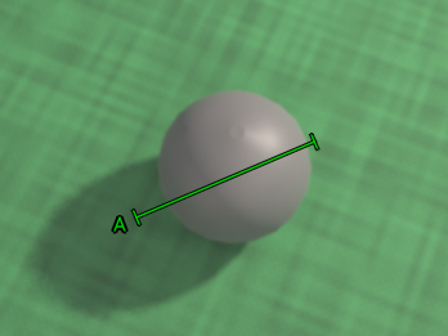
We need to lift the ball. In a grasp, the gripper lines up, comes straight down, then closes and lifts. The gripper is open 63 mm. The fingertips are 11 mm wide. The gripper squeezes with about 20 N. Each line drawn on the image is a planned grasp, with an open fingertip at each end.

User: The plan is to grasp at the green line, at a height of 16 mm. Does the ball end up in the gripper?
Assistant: Yes
